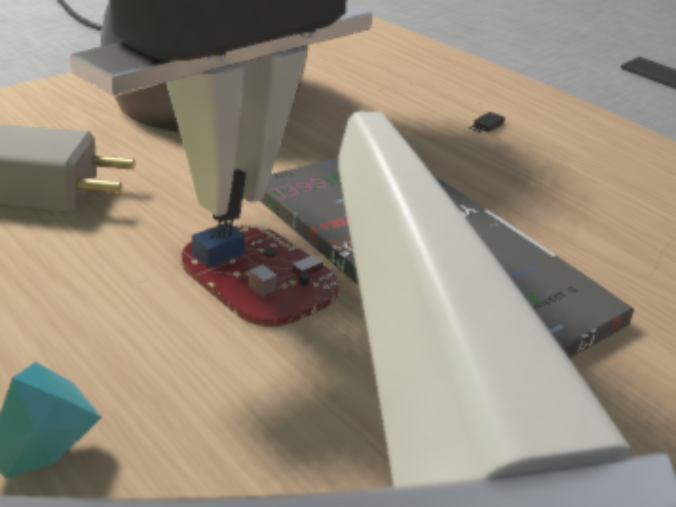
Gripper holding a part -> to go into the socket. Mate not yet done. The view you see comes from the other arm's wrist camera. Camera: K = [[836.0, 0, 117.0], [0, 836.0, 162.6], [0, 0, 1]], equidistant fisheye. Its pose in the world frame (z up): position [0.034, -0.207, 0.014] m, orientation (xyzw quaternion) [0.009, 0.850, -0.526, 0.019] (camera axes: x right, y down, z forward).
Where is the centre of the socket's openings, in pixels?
[218, 235]
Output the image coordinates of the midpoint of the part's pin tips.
[223, 237]
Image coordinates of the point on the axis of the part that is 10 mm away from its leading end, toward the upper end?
[227, 208]
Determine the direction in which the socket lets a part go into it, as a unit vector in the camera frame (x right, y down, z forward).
[0.04, 0.89, 0.45]
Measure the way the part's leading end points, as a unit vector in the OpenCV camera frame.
[-0.09, 0.95, 0.30]
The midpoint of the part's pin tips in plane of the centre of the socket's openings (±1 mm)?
yes
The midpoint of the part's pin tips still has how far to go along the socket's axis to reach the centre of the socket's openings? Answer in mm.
0.7 mm
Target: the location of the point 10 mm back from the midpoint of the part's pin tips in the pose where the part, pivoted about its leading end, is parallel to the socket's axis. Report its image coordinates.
[224, 210]
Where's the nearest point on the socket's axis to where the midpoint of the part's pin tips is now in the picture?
[218, 233]
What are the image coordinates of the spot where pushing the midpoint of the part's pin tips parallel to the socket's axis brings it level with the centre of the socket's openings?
[223, 239]
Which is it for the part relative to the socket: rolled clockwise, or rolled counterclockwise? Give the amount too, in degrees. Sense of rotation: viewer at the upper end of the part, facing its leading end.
Unclear from this view: somewhere between 6.0 degrees clockwise and 39.0 degrees counterclockwise. A closer look or another angle would help.
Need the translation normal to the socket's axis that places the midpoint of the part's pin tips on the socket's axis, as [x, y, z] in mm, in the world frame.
[1.4, -2.6, 0.0]
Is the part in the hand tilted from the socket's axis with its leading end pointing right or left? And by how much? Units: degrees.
left, 6.2 degrees
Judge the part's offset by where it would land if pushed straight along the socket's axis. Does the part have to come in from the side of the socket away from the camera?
No
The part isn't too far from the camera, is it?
No, it isn't.
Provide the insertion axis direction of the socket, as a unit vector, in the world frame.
[0.00, 0.00, -1.00]
